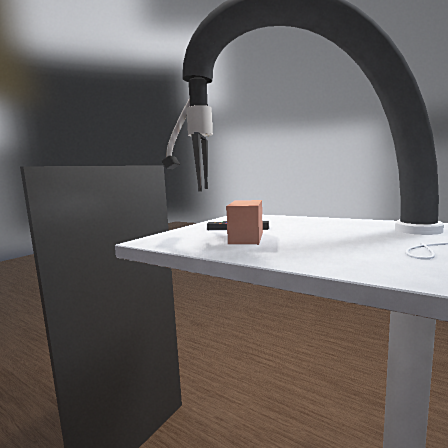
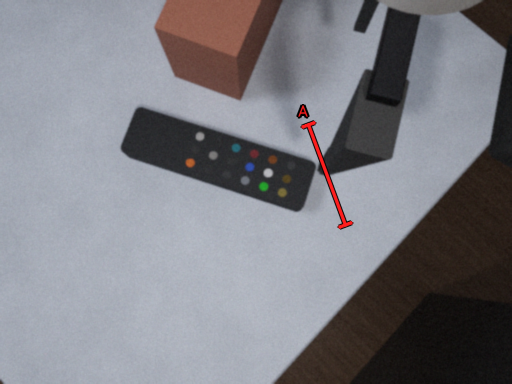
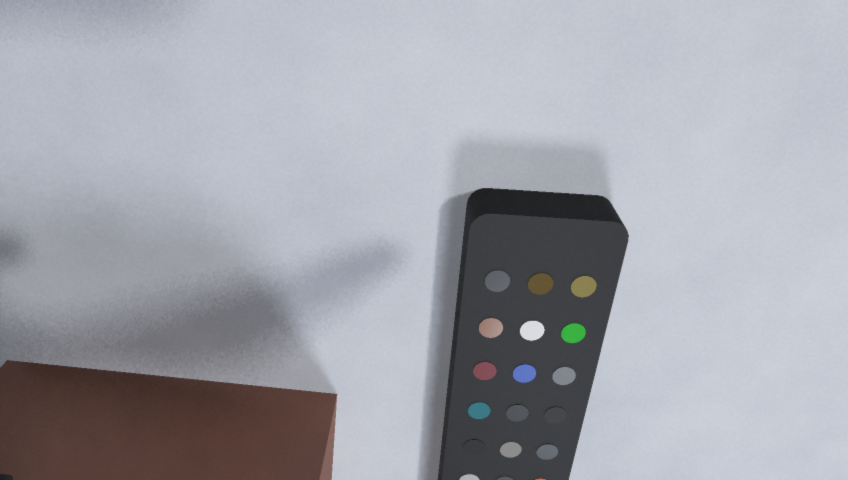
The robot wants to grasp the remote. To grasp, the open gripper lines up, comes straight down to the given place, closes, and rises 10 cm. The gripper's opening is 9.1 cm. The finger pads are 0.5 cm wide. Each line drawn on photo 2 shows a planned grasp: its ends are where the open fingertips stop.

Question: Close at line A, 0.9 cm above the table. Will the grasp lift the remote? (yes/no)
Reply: no
